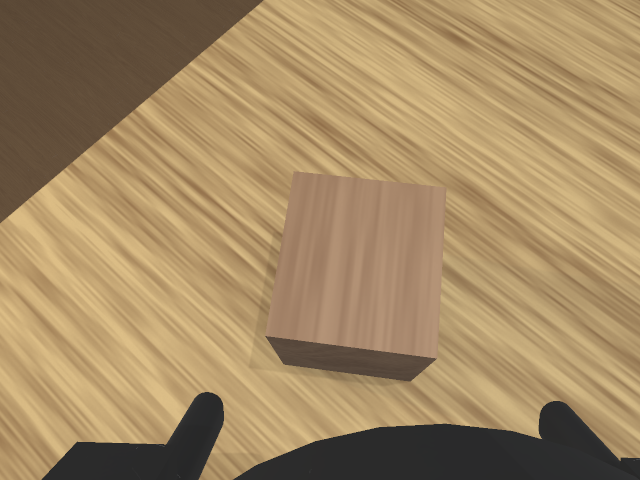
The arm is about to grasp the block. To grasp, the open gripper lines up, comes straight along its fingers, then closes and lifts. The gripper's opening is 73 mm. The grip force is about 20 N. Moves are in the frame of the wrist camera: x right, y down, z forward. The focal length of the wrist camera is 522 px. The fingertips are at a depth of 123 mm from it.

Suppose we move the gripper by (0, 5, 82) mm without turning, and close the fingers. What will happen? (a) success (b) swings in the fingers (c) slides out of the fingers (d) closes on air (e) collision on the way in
a

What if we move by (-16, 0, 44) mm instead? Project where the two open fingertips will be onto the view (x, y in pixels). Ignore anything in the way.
(199, 365) and (427, 371)

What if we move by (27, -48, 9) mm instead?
(337, 212) and (628, 215)

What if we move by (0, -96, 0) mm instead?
(225, 8) and (536, 7)

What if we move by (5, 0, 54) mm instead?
(269, 358) and (484, 363)

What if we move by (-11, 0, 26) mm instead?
(201, 381) and (458, 387)

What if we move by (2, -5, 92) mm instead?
(269, 324) and (446, 328)
